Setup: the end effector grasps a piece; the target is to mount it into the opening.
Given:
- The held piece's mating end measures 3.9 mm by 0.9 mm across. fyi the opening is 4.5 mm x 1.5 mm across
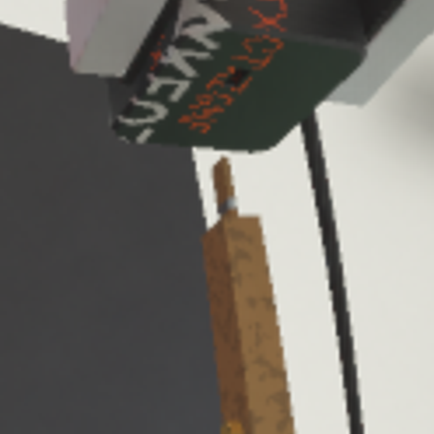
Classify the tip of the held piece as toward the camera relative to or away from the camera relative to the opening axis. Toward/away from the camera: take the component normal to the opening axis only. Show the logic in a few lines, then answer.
Tip at (219, 162), opening at (236, 78)
Gap along the axis ≈ 7.0 mm
Pushed straight in, it lands at (213, 110)
Its miss has a component of 30.4 px away from the camera
Scale that way ≈ 3.64 px/mm
Offset = 30.4 / 3.64 = 8.4 mm
Answer: Away
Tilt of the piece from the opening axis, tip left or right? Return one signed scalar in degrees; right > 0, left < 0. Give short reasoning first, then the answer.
Tip at (219, 162)
30 mm back along its center line: (255, 404)
If it were straight, that would be at (239, 403)
The difference has a component of 15.0 px right
At about 8.54 px/mm, that's 15.0 / 8.54 = 1.8 mm
Its rear end leans asin(1.8 / 30) = 3° that way, so its tip points left
Answer: -3
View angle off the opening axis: 63°
